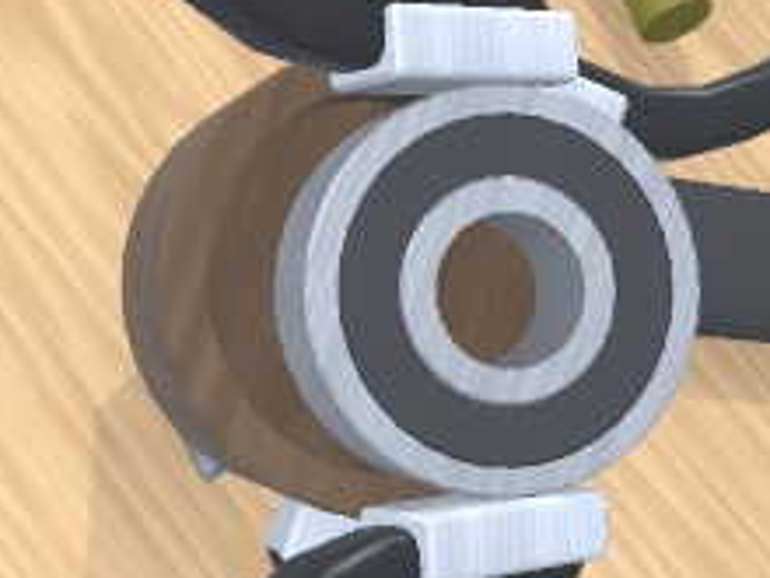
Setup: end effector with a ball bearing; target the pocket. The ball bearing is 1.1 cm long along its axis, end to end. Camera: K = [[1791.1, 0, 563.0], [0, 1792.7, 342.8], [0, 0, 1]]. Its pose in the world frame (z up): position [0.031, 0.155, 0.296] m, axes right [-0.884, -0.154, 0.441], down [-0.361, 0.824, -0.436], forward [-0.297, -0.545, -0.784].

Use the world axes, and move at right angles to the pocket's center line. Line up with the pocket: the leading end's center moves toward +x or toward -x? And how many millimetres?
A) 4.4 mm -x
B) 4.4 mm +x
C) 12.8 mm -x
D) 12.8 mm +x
B
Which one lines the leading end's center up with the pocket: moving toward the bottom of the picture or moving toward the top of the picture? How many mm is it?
up, 1.3 mm
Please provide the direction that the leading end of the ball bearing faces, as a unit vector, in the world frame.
[0.04, -0.46, -0.89]
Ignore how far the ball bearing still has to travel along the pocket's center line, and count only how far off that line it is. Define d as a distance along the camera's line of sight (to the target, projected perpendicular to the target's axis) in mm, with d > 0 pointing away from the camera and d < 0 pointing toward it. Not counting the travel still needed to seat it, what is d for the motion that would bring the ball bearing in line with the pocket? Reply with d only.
-4.3
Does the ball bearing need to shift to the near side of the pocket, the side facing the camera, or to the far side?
near
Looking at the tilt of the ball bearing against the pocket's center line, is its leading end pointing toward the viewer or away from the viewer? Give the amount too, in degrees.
0 deg
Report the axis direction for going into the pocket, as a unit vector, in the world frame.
[0.04, -0.46, -0.89]
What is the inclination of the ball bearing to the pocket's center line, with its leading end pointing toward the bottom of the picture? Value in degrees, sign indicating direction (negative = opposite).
0
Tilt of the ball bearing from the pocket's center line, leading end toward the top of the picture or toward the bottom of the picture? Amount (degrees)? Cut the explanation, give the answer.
0 deg
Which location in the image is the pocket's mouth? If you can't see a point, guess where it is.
[402, 281]
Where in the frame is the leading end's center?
[466, 293]
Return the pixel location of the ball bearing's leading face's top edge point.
[451, 99]
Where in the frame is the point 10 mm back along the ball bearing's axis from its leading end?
[508, 290]
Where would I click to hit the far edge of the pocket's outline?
[583, 267]
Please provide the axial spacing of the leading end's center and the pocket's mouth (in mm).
2.8 mm
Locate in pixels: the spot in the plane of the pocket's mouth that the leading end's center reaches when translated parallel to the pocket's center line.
[456, 294]
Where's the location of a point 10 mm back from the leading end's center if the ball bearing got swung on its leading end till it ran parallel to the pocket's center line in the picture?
[508, 290]
